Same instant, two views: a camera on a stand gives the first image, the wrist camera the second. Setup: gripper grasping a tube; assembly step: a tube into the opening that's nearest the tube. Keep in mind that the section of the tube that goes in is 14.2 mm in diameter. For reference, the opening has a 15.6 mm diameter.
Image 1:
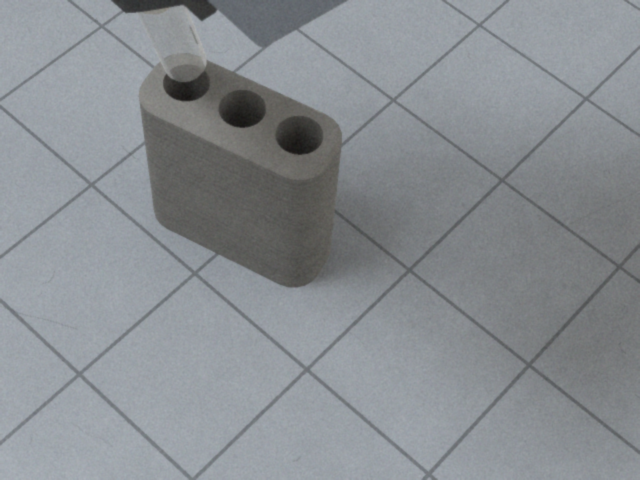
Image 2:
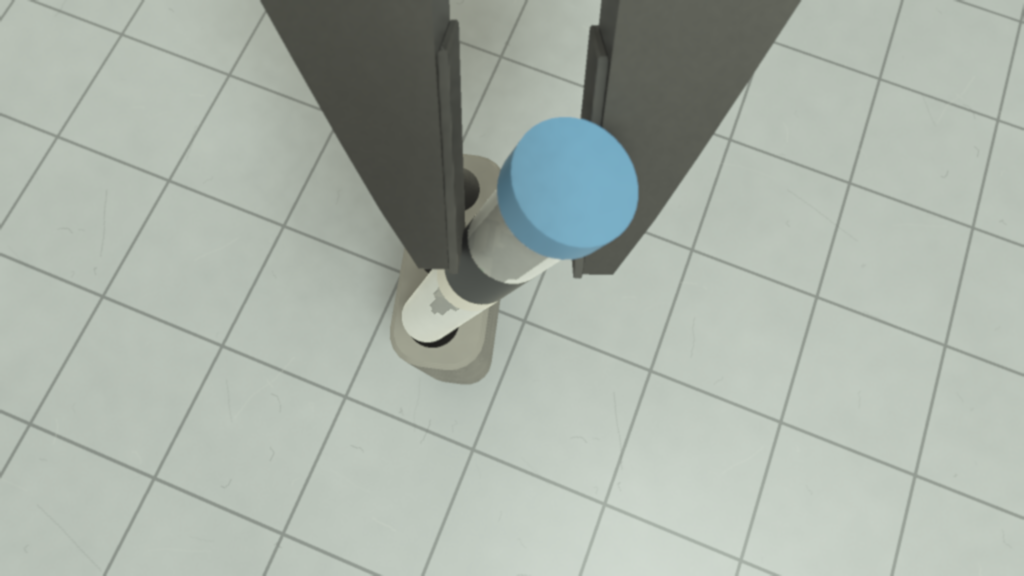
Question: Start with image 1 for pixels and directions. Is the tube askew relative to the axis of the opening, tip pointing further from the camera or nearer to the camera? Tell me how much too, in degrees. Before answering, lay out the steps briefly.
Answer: If it were straight, the tube would be seen about 40° from end-on
It's seen about 25° from end-on
Its top leans 40 - 25 = 15° nearer to the camera, so its tip points further from the camera
Answer: Further, 15°

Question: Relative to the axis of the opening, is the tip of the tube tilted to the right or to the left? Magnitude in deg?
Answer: Right, 8°
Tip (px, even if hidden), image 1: (185, 62)
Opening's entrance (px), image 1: (186, 82)
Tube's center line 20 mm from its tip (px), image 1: (174, 37)
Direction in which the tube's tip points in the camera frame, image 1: [0.07, 0.25, 0.97]
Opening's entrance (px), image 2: (433, 322)
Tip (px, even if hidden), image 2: (426, 317)
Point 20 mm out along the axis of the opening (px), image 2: (423, 309)
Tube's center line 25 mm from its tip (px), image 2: (444, 300)
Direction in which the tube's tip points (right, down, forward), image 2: [-0.32, 0.21, 0.92]
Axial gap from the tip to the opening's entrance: 9.4 mm
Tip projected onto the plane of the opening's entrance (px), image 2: (430, 322)
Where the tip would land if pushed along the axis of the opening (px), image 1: (186, 81)

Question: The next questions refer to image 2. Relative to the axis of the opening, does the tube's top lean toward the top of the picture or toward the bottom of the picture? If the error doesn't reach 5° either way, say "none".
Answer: none

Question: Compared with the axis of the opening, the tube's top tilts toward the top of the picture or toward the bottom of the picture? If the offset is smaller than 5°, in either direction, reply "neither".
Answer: neither
